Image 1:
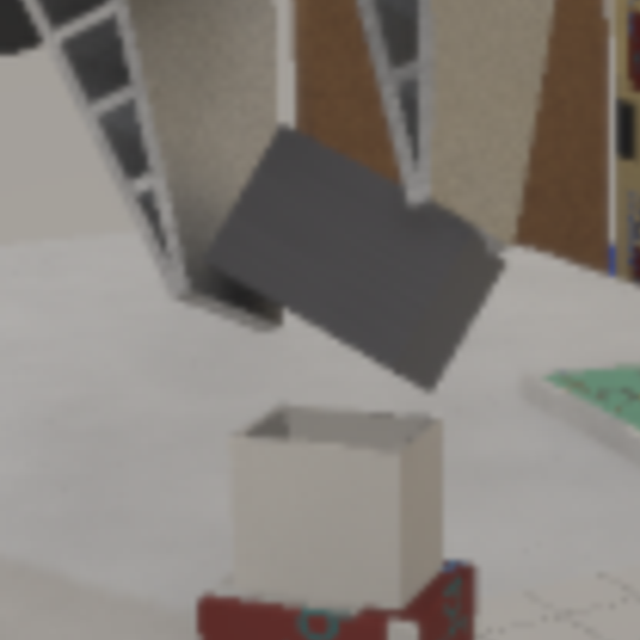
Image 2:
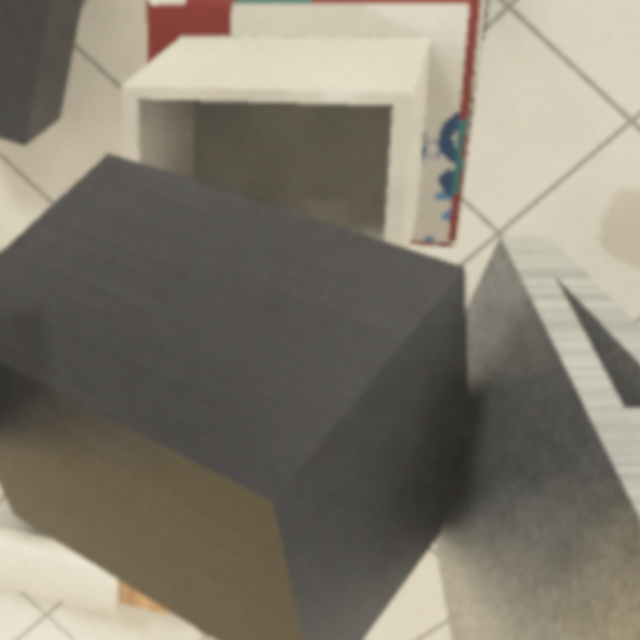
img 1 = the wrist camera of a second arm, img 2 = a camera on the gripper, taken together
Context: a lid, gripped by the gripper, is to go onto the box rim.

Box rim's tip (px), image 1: (336, 427)
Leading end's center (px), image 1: (319, 329)
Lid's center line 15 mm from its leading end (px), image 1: (390, 206)
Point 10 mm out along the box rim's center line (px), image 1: (334, 332)
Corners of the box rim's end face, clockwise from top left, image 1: (228, 436), (280, 404), (442, 418), (399, 452)
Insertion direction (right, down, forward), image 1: [0.06, 0.94, 0.34]
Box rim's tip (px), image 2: (259, 189)
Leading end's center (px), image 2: (289, 315)
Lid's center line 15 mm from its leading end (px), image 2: (133, 489)
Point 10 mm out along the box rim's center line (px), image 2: (227, 241)
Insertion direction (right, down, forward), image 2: [0.35, -0.41, 0.84]
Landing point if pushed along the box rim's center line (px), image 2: (312, 261)
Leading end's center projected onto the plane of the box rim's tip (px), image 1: (322, 412)
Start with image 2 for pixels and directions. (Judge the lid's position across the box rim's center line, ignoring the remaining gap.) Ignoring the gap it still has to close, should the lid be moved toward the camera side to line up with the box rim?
Yes
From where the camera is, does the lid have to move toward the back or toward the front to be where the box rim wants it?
front
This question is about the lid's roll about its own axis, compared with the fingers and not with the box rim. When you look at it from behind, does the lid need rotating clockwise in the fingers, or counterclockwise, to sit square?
clockwise
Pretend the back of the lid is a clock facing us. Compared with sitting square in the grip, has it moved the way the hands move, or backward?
It has moved backward, 21°.
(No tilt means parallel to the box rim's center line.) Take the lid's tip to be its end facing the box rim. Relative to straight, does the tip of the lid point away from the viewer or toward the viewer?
toward
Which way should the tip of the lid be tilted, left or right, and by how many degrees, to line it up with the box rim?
Left, 14 degrees
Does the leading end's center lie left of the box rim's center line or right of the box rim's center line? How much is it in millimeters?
Right, 5.2 mm
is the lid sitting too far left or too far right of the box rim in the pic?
too far right
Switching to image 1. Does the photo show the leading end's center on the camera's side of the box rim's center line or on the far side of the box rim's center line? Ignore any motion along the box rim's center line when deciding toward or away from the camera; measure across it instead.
Far side
